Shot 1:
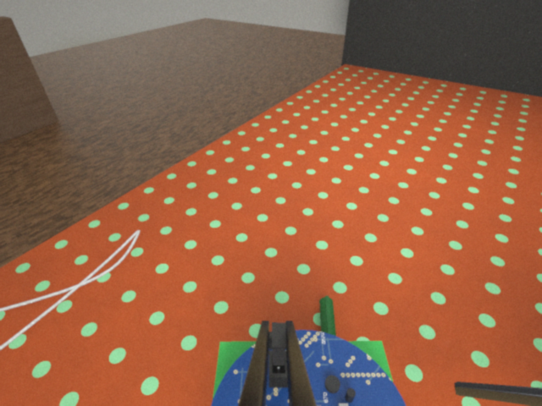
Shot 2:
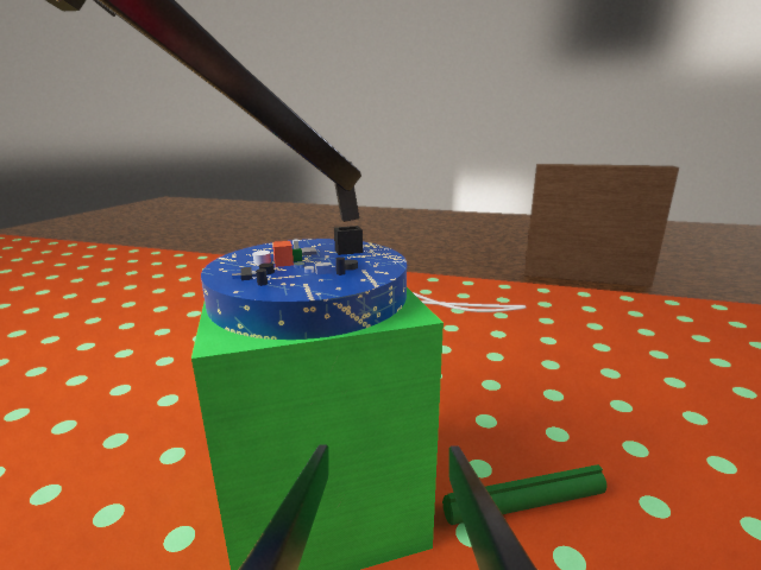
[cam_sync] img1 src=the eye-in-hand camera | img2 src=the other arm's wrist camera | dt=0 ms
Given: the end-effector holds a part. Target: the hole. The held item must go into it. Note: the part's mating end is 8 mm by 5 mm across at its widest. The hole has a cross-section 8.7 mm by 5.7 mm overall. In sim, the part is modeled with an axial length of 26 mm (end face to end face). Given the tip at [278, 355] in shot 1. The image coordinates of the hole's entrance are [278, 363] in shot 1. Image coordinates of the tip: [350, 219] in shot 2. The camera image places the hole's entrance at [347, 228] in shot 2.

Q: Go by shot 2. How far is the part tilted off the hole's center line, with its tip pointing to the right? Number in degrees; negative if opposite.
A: 8
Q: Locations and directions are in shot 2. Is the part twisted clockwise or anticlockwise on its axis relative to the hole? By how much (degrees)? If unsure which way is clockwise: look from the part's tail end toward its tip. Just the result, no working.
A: clockwise, 1 deg
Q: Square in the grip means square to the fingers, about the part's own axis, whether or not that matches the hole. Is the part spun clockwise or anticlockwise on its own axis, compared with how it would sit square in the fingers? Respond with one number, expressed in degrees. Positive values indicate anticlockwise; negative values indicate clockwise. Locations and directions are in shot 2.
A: 0
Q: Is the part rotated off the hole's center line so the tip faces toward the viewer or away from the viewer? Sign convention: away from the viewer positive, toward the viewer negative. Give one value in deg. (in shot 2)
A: 2
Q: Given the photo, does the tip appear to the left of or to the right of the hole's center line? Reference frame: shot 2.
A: right
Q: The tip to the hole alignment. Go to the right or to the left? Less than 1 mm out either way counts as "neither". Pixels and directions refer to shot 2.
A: left
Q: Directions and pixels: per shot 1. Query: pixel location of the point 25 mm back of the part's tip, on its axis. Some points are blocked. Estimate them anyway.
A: [278, 335]
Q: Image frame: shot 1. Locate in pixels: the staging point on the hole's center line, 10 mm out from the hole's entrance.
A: [278, 352]
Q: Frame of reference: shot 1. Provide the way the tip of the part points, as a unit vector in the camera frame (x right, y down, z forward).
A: [0.01, 0.68, 0.74]
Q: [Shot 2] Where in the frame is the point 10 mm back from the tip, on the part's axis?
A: [346, 198]
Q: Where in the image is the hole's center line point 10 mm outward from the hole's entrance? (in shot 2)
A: [347, 207]
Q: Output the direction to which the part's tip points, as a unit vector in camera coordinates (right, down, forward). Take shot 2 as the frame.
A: [0.15, 0.91, 0.38]
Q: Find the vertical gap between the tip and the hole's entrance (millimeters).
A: 4 mm
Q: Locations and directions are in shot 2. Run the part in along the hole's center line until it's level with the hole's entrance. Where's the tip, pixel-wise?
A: [350, 228]
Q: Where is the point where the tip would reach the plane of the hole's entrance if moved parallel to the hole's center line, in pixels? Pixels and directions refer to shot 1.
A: [278, 360]
